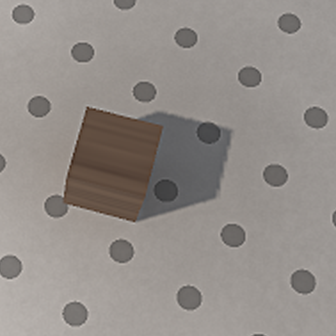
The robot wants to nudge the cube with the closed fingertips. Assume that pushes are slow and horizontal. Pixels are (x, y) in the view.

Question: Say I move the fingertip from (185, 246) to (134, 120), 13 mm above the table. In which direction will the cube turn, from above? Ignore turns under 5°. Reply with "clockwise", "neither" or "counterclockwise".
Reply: counterclockwise
